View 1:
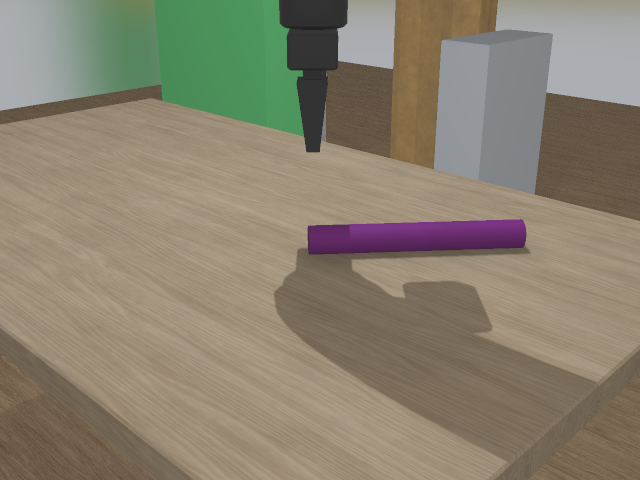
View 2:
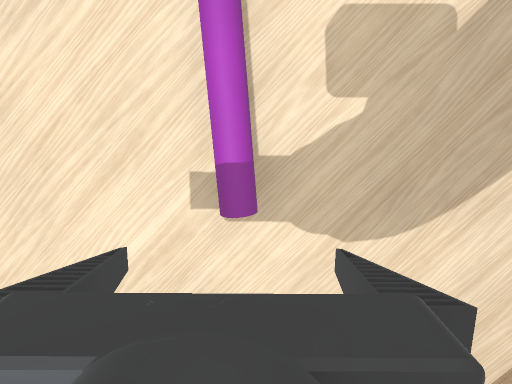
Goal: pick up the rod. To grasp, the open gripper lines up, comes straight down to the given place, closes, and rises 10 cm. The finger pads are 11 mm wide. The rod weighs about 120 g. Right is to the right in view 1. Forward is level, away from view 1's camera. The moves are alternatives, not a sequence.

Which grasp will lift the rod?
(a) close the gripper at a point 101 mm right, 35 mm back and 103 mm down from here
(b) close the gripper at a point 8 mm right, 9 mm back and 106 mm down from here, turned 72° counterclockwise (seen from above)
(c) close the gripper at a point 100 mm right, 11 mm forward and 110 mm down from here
(c)

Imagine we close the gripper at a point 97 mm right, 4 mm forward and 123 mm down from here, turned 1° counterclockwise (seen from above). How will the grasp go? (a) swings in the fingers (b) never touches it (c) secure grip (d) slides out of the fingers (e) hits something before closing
e

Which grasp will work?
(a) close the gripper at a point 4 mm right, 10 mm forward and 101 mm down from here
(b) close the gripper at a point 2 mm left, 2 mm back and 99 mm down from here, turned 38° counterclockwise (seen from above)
(a)

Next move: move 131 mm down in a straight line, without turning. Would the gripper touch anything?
Yes

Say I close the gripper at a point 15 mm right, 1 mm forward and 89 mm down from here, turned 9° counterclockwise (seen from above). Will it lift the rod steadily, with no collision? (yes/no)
no

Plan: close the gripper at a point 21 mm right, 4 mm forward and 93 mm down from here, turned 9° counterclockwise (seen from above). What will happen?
It slips out of the fingers as they lift.

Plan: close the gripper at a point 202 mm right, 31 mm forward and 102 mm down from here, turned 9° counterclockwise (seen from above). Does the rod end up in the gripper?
Yes

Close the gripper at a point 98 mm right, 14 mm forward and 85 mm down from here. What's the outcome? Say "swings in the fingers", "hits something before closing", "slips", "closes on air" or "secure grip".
closes on air
